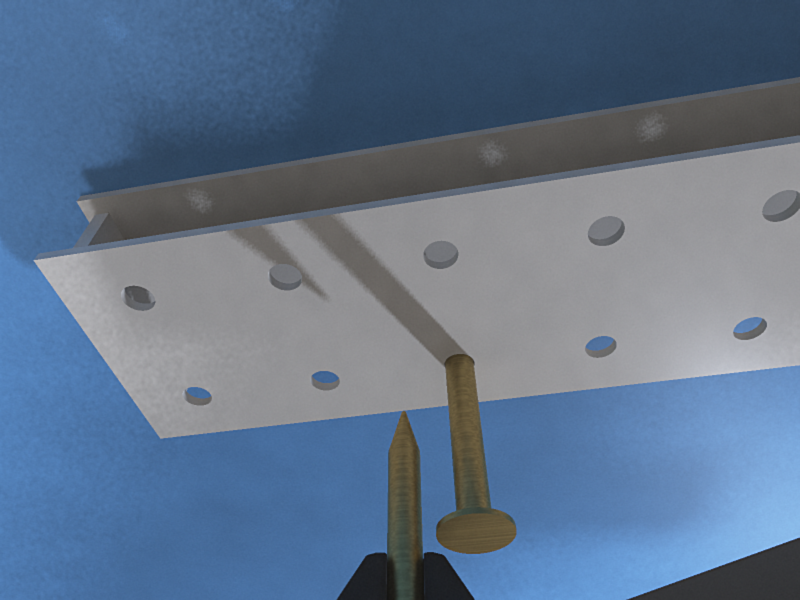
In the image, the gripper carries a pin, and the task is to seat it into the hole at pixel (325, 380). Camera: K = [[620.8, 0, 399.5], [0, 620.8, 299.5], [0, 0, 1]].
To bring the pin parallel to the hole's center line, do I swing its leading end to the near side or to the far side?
far side
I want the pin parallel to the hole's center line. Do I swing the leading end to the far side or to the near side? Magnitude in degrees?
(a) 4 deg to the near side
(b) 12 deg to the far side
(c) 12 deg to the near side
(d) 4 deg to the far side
d
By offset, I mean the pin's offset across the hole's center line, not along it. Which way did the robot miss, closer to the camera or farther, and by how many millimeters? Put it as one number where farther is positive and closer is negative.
-4.5 mm
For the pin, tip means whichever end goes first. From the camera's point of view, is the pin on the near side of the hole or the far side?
The near side.
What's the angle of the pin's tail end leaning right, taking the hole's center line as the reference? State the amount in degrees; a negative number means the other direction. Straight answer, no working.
0
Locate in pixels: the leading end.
(403, 412)
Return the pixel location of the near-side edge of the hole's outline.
(325, 370)
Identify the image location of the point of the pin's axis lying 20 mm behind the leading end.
(404, 513)
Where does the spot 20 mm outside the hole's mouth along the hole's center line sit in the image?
(315, 464)
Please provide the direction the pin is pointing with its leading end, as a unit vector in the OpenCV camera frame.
[0.00, -0.71, 0.71]
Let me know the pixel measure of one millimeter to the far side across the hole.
3.3
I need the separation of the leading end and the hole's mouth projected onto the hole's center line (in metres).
0.0108
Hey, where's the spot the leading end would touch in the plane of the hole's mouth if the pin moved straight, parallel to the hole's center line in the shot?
(403, 369)
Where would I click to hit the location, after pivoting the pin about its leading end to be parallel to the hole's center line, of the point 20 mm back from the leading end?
(404, 509)
